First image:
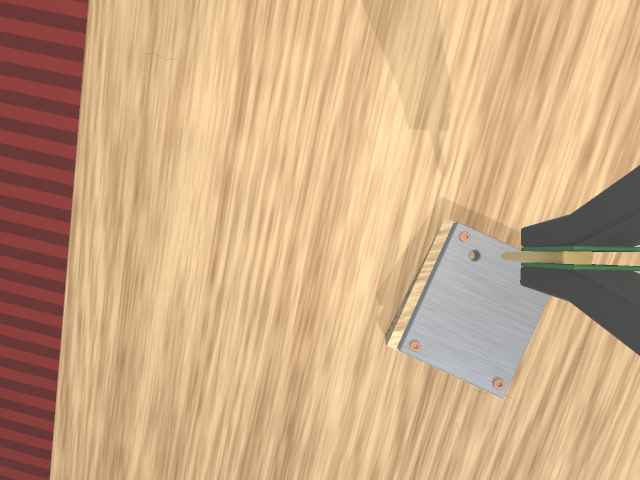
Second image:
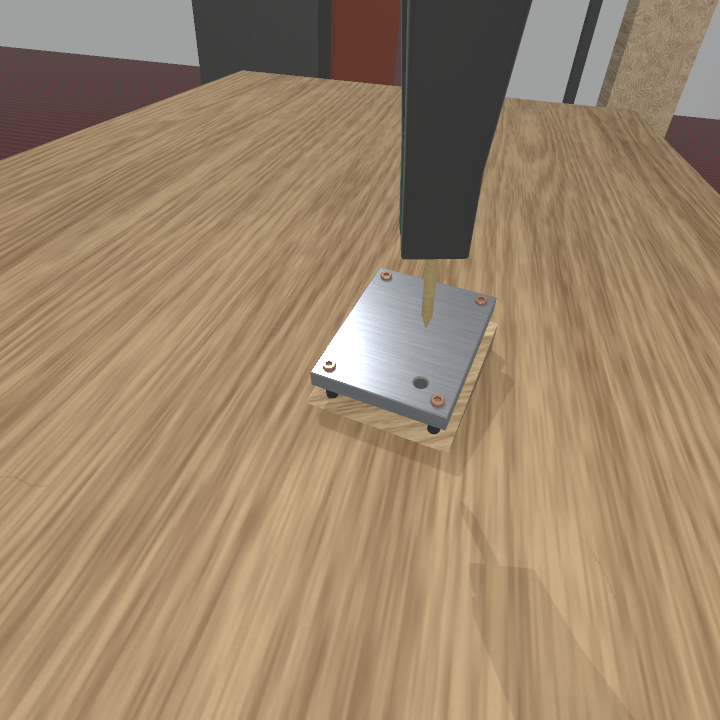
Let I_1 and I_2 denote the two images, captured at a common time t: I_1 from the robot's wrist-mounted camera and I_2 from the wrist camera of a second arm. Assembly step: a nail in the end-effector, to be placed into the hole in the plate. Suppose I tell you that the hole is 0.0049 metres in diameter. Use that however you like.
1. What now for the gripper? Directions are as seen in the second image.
It's lined up and straight, so guide it straight in.
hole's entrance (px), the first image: (475, 255)
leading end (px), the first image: (501, 256)
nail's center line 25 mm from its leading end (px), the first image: (532, 256)
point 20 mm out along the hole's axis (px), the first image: (492, 255)
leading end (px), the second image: (425, 327)
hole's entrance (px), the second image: (420, 382)
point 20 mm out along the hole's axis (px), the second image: (424, 345)
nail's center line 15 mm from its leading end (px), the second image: (429, 292)
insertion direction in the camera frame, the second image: [0.03, 0.66, 0.75]
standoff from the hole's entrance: 28.9 mm
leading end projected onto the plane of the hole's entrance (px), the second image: (420, 382)
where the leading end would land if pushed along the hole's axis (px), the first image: (475, 255)
